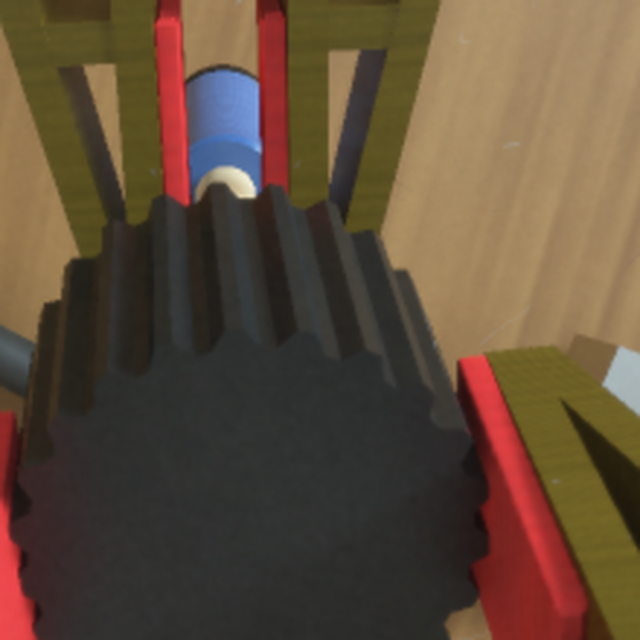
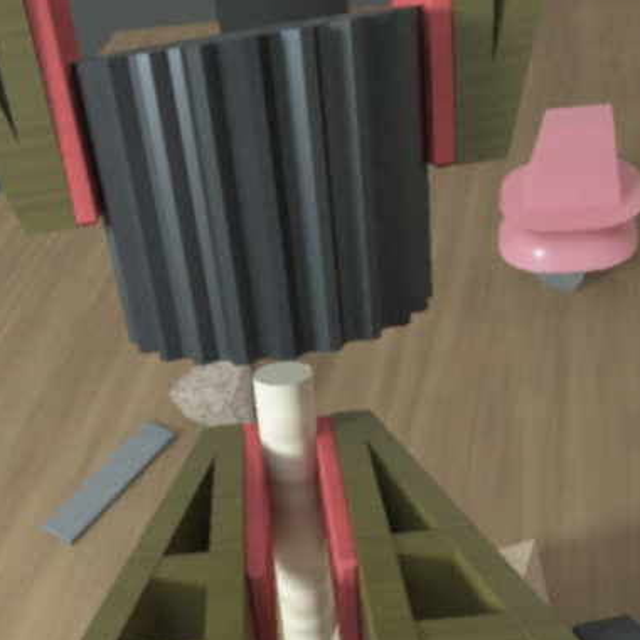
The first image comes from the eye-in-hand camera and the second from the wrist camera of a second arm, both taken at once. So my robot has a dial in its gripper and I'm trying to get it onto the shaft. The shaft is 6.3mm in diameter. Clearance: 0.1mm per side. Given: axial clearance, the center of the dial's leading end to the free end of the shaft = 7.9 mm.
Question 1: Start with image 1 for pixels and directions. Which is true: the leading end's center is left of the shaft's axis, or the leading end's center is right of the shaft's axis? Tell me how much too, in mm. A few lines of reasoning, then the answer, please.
Leading end at [231, 378], shaft at [233, 368]
Gap along the axis ≈ 7.9 mm
Pushed straight on, it lands at [230, 337]
Its miss has a component of 2.1 px left
Scale that way ≈ 12.51 px/mm
Offset = 2.1 / 12.51 = 0.2 mm
Answer: 0.2 mm left

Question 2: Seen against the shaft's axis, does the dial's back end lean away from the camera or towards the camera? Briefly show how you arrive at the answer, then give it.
If it were straight, the dial would be seen about 24° from end-on
It's seen about 27° from end-on
Its back end leans 27 - 24 = 3° away from the camera, so its leading end points towards the camera
Answer: Away

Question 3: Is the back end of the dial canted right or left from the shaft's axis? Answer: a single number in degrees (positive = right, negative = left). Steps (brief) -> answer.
Leading end at [231, 378]
20 mm back along its center line: [246, 519]
If it were straight, that would be at [237, 506]
The difference has a component of 9.0 px right
At about 15.62 px/mm, that's 9.0 / 15.62 = 0.6 mm
Its back end leans asin(0.6 / 20) = 2° that way, so its leading end points left
Answer: +2

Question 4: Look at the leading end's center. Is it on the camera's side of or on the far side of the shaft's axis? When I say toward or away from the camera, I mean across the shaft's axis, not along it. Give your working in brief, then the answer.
Image 1: leading end at [231, 378], shaft at [233, 368]
Image 2: leading end at [278, 309], shaft at [282, 373]
Let g be the gap along the axis, d the offset away from image 1's camera, and s the offset to the right in image 1
s ≈ -0.2 mm
In image 1 it looks 0.7 mm out along the axis: 0.4 g + 0.92 d = 0.7
In image 2 it looks 6.2 mm out along the axis: 0.92 g + 0.4 d = 6.2
Solving: g = 7.9 mm, d = -2.7 mm
Answer: Camera's side

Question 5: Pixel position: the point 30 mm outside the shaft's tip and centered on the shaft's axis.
[242, 557]

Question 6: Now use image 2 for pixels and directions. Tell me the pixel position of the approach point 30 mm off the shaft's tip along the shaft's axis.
[251, 55]

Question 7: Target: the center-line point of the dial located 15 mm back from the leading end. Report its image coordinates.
[257, 146]

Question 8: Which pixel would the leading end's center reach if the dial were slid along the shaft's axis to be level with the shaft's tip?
[285, 383]
